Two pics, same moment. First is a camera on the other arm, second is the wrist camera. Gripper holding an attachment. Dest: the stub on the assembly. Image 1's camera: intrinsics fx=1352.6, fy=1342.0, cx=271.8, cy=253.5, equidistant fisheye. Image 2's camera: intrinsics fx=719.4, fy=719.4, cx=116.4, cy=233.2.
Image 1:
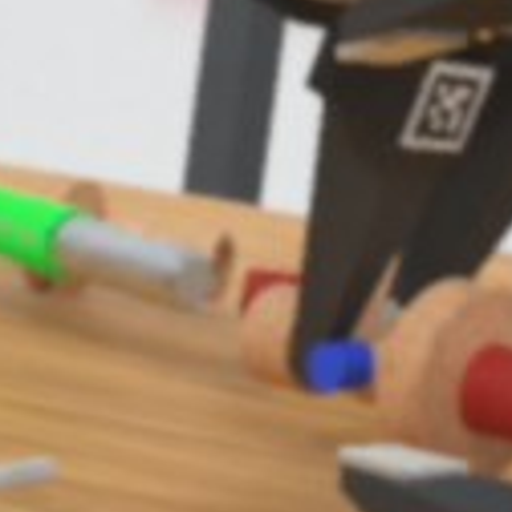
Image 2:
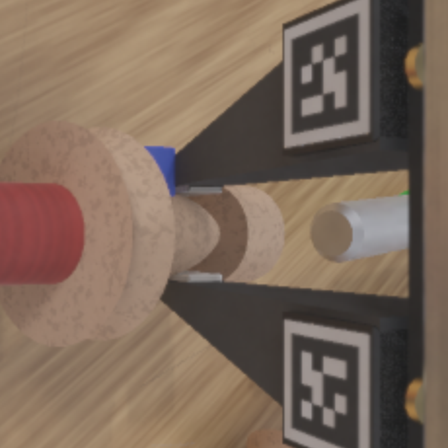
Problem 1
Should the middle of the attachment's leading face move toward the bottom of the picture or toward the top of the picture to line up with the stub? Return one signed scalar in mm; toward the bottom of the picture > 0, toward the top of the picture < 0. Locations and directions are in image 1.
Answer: -5.2
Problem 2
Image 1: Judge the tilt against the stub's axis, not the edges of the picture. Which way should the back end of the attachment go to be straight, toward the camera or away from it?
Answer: Away from the camera, by 6°.
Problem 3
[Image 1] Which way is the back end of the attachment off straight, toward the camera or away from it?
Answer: Toward the camera, by 6°.
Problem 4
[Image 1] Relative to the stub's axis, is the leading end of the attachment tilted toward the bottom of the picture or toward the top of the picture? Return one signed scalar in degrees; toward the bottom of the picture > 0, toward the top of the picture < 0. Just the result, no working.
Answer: 2
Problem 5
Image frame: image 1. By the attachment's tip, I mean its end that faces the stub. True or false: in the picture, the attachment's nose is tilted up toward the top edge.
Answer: False
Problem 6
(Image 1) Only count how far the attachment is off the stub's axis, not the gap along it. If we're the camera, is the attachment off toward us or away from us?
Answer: toward us
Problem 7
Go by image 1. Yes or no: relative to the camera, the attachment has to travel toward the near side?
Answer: No
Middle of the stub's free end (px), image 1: (194, 282)
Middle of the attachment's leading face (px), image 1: (276, 334)
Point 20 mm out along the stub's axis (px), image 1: (259, 302)
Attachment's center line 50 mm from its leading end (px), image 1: (461, 382)
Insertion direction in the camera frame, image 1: [-0.73, -0.20, 0.66]
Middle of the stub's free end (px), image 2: (332, 233)
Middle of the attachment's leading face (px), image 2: (243, 233)
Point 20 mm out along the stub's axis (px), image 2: (283, 241)
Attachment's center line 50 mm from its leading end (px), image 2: (77, 233)
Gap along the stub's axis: 28.1 mm
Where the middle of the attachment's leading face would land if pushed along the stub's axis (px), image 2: (314, 223)
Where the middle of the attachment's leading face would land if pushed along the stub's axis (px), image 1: (183, 303)
